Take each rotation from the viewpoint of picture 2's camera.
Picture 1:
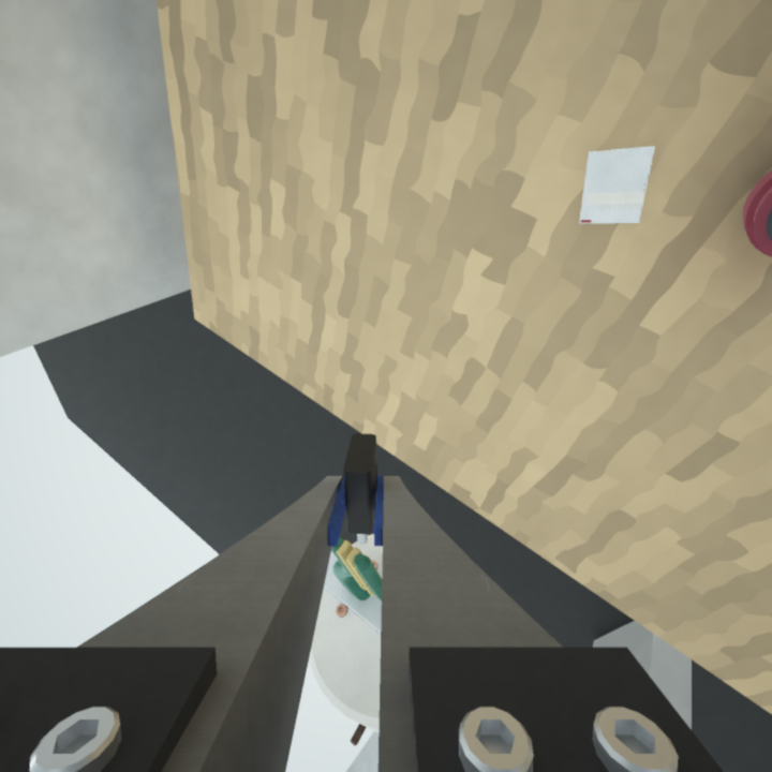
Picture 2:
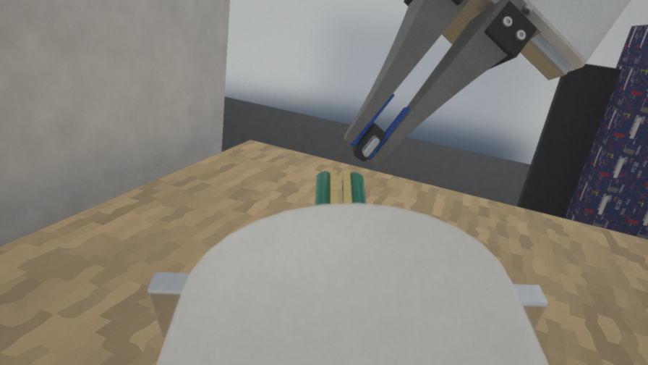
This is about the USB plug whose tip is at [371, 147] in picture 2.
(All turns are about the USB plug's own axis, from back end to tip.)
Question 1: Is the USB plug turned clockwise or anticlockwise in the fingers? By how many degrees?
4 degrees anticlockwise
